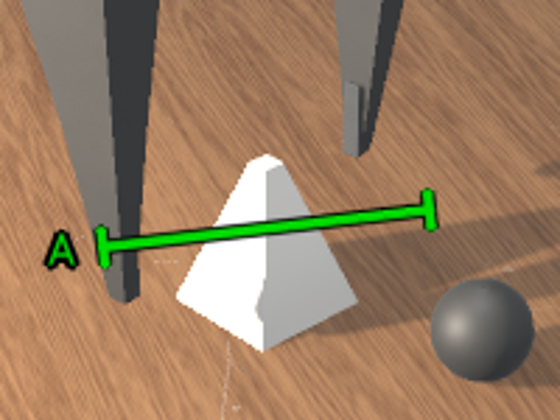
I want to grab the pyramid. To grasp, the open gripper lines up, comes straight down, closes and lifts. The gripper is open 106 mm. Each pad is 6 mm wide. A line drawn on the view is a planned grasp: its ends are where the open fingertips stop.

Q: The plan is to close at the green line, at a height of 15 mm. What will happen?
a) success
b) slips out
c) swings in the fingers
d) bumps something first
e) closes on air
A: b
